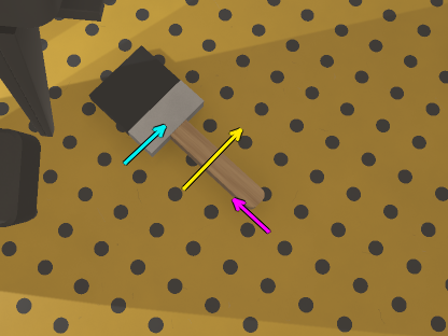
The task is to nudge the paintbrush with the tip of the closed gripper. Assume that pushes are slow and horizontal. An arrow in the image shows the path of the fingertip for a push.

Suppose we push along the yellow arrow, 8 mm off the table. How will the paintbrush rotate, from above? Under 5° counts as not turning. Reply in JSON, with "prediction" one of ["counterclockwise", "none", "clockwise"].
{"prediction": "counterclockwise"}
